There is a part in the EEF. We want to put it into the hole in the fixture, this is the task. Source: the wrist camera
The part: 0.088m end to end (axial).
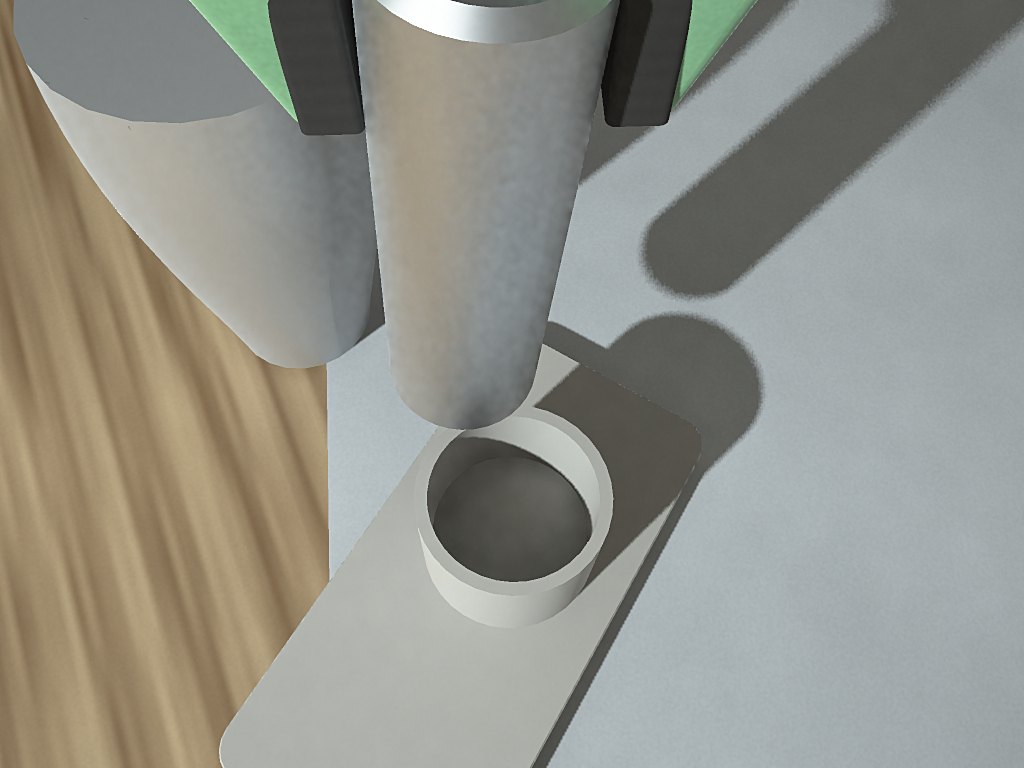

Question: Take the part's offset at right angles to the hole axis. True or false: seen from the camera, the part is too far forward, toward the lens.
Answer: False
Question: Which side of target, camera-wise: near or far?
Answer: Far.
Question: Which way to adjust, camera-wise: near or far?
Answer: Near.
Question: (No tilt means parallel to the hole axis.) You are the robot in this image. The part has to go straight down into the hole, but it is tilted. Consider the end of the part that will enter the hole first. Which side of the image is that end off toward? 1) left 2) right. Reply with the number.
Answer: 1
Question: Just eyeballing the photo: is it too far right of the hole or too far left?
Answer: It's too far left.
